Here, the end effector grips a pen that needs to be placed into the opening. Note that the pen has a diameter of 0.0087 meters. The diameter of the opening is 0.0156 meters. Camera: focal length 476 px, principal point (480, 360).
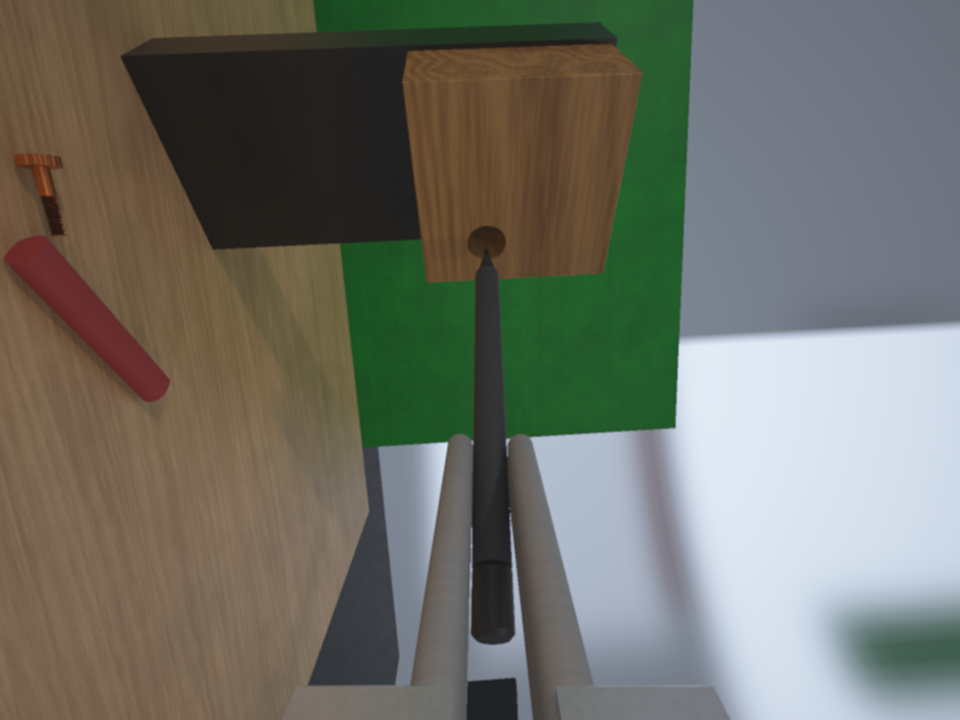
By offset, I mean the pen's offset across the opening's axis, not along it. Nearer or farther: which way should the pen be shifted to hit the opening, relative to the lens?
Nearer
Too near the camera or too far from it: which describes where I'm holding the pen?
Too far from it.
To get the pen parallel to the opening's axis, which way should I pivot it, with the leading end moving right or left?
left
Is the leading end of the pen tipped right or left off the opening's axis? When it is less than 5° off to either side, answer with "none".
none
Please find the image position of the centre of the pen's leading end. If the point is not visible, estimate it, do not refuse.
(486, 249)
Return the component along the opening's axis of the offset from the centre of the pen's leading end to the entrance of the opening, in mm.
2.5
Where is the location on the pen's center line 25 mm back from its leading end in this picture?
(487, 287)
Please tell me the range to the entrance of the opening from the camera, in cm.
19.5 cm
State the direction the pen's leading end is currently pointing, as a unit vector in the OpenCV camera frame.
[0.00, -0.71, 0.70]
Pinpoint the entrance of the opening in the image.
(486, 243)
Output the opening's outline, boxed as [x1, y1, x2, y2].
[467, 225, 505, 260]
